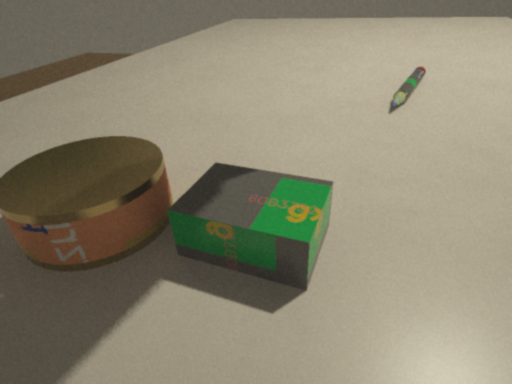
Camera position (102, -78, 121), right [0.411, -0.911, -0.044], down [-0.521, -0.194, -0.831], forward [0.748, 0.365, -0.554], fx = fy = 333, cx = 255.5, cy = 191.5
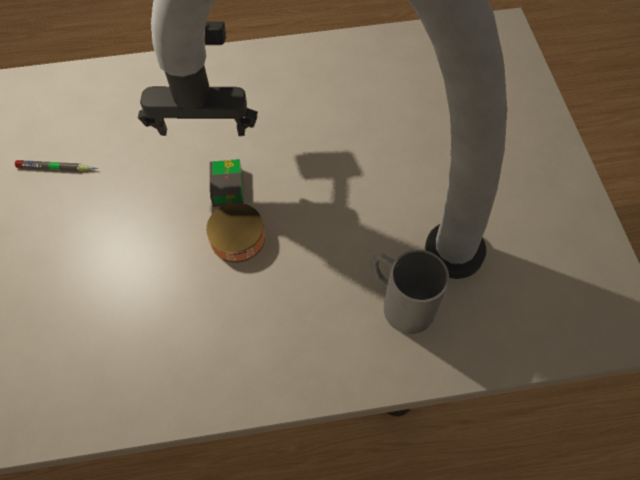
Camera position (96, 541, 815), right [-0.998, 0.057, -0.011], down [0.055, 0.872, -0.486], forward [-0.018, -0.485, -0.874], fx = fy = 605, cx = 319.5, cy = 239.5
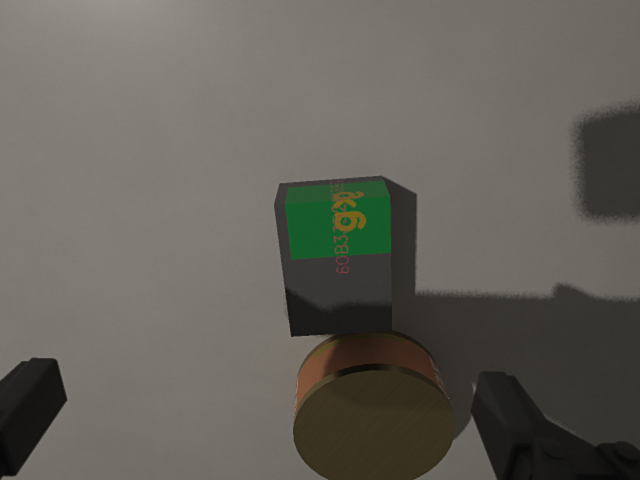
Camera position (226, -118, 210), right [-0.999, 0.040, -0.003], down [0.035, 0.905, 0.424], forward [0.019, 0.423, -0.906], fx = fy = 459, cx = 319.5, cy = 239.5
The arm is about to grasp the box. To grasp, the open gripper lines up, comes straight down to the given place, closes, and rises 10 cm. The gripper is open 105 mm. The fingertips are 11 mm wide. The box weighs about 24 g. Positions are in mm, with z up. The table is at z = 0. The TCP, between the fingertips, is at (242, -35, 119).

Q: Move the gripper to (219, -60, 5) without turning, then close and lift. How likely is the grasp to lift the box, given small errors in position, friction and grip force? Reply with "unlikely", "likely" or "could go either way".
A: unlikely

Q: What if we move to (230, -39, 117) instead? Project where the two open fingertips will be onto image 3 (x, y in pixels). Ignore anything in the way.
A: (112, 357) and (521, 370)

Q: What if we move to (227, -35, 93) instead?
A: (156, 318) and (498, 328)

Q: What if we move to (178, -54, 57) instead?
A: (316, 211) and (608, 221)
